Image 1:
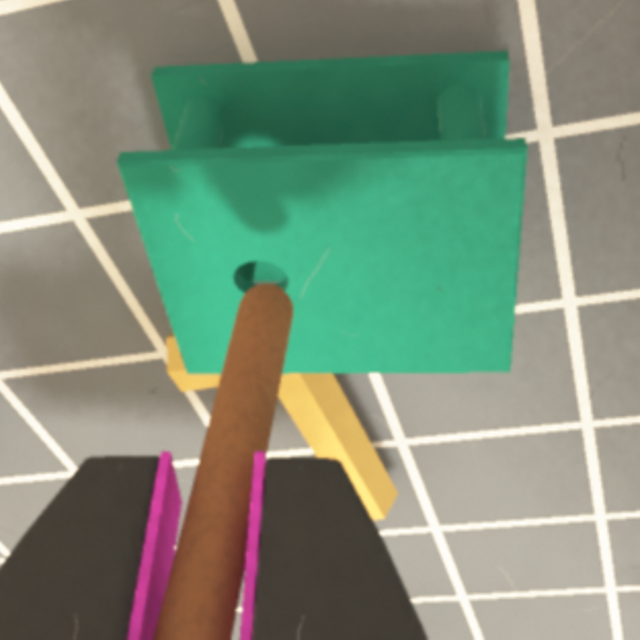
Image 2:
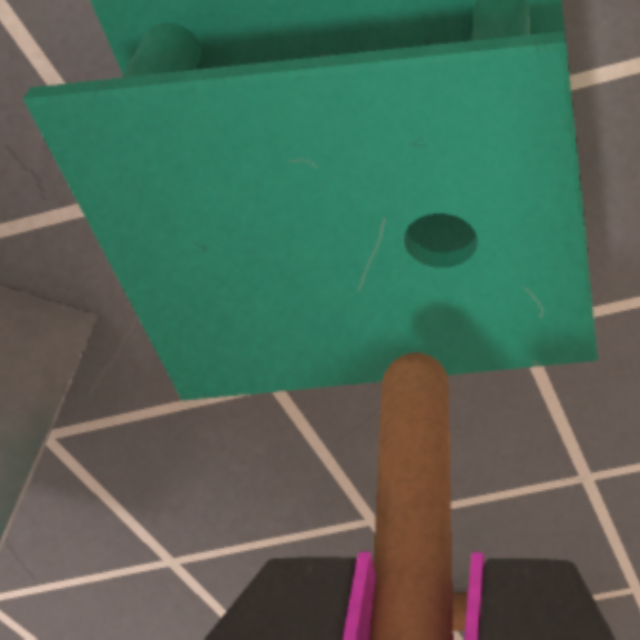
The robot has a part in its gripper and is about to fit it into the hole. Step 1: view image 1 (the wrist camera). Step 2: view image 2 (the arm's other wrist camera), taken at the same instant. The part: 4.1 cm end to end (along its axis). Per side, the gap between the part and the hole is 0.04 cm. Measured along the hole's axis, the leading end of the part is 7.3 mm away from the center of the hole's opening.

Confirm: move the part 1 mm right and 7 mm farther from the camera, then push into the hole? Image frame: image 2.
Not yet. That move goes the wrong way. Swing the part's back end 3° left, pivoting on its tip. Move the part 1 mm right and 7 mm closer to the camera. Then push it straight in.

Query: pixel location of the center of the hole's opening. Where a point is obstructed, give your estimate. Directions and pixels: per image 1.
[260, 280]

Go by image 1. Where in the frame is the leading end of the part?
[270, 290]

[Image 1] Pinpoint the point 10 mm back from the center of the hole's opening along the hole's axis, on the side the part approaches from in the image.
[248, 353]

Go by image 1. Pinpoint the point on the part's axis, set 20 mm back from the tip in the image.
[228, 478]

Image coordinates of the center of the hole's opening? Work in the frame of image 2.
[440, 241]

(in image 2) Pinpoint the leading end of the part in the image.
[415, 361]

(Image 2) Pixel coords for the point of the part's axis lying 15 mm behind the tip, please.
[413, 521]

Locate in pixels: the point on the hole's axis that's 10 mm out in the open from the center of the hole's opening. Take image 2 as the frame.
[434, 328]

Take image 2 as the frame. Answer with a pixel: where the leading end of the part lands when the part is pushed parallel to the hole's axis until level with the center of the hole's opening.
[421, 298]

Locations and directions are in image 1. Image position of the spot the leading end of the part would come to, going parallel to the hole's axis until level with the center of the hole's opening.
[278, 238]

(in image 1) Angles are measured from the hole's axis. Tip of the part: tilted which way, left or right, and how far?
3° to the right
